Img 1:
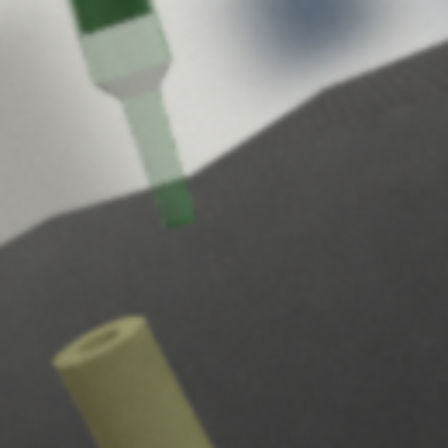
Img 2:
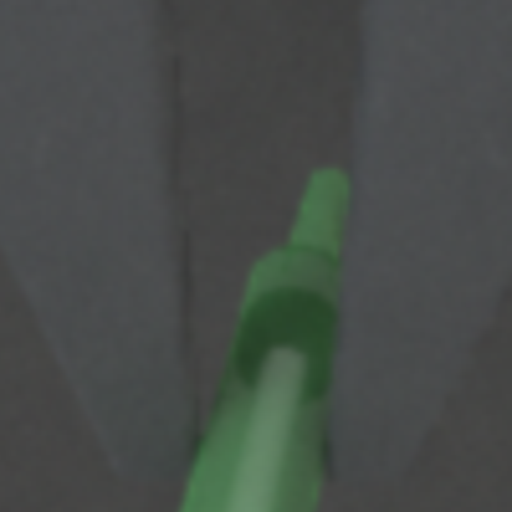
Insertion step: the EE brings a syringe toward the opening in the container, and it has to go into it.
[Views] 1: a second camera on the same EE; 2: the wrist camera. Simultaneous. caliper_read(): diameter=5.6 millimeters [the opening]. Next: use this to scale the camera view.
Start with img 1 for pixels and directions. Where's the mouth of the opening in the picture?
(98, 341)
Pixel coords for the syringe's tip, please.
(180, 222)
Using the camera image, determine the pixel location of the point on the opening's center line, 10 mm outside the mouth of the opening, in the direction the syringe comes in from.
(59, 267)
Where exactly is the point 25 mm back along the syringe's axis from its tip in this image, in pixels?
(120, 34)
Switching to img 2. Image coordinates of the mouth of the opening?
(482, 98)
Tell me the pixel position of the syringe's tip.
(330, 184)
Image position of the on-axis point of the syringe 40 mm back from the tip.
(271, 419)
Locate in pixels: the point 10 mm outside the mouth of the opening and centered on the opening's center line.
(492, 148)
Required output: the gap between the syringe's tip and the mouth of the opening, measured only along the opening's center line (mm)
6.7 mm
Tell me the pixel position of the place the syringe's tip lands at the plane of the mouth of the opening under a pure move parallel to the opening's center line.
(328, 150)
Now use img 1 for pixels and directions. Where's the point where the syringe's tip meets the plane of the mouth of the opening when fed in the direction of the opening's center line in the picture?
(203, 267)
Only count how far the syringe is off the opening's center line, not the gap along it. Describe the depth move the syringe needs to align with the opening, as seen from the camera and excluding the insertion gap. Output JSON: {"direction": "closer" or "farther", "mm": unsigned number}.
{"direction": "closer", "mm": 9.4}
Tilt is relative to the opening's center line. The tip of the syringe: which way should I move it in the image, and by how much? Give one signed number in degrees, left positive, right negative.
-9°
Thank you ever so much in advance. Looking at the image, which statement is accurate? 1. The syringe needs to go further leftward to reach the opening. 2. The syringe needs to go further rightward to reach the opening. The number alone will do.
1
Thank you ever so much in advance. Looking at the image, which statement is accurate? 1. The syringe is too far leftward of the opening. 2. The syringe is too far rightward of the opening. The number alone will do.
2
